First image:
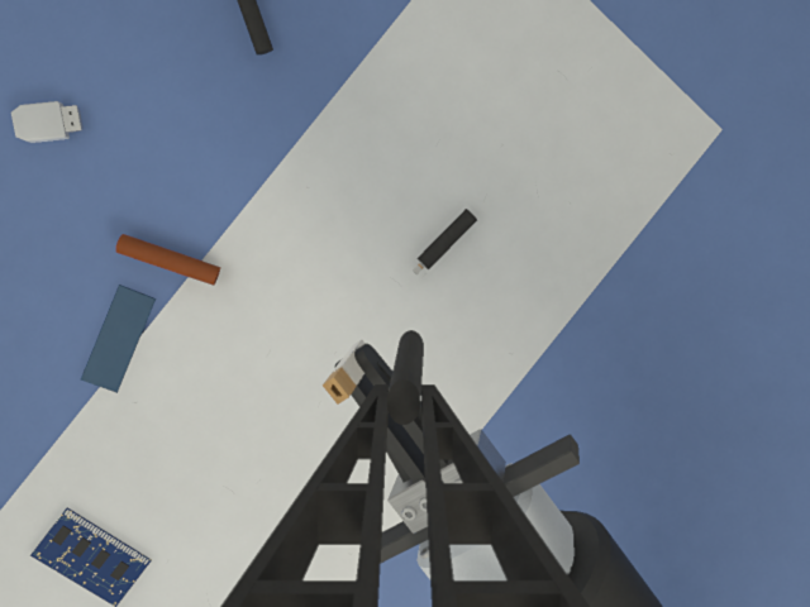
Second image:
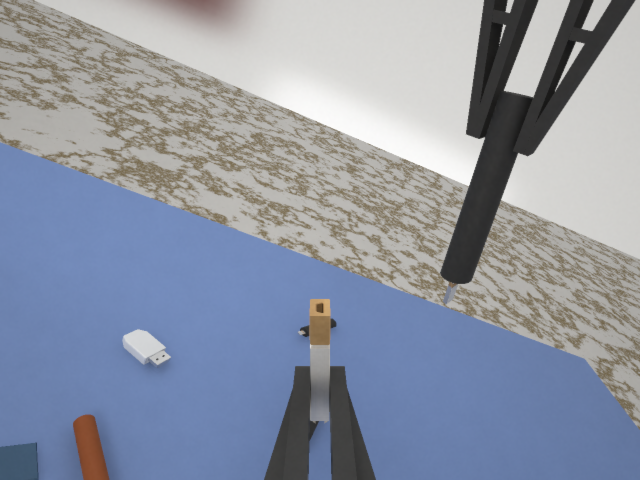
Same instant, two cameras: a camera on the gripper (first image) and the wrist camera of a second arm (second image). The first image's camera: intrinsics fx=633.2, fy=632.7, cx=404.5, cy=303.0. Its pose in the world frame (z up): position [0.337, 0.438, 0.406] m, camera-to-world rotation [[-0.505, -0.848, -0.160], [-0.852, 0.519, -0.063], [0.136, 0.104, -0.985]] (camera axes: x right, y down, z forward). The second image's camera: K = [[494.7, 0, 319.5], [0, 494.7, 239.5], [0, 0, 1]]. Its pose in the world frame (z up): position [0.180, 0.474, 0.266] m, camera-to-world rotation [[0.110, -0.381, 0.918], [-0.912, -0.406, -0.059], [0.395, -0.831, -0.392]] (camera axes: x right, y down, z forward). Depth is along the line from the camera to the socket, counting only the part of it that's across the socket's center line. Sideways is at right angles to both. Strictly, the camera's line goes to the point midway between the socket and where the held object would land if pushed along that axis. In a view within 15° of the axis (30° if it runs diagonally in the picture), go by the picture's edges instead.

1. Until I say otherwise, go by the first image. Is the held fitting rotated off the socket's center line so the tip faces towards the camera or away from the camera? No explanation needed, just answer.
Away
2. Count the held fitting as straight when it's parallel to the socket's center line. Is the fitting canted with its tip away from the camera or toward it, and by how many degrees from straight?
Tip away from the camera, 11°
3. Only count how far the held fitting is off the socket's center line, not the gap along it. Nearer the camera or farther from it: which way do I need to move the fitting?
Farther from it.
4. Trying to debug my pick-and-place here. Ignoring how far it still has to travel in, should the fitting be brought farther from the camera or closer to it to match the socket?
Farther
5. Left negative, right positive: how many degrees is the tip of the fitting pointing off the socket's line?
-4°
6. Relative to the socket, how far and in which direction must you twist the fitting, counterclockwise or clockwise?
Twist it 37° counterclockwise.
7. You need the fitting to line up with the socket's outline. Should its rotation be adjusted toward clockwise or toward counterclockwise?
It should be adjusted toward counterclockwise.
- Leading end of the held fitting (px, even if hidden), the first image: (412, 341)
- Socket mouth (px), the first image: (335, 391)
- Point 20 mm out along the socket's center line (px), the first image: (315, 420)
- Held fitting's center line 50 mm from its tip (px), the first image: (404, 398)
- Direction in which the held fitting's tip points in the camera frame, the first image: [0.05, -0.20, 0.98]
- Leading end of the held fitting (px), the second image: (447, 300)
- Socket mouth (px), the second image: (320, 307)
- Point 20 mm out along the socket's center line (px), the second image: (320, 236)
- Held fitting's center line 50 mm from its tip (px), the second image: (515, 106)
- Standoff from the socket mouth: 1.6 mm
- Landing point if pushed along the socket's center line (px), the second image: (446, 306)
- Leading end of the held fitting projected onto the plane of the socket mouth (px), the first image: (413, 339)
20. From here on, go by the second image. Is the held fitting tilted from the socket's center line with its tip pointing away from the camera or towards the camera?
Towards
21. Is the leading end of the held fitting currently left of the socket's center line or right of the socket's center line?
Right
